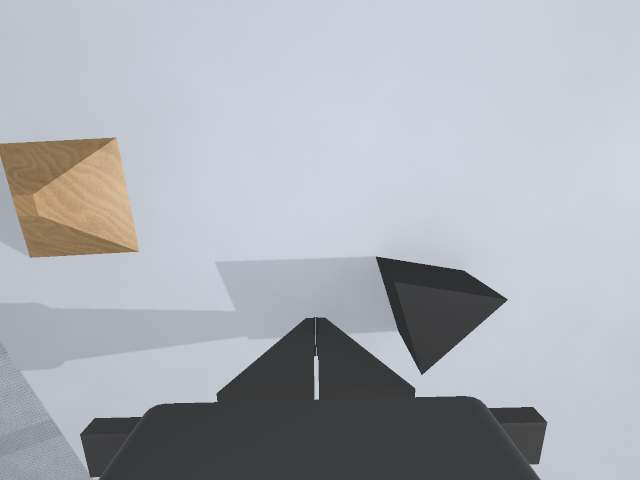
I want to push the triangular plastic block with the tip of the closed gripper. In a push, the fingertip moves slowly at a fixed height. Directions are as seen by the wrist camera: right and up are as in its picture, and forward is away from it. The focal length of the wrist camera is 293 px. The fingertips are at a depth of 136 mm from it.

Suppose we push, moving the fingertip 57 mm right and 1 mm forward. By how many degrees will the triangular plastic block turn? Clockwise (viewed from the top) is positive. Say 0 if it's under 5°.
-60
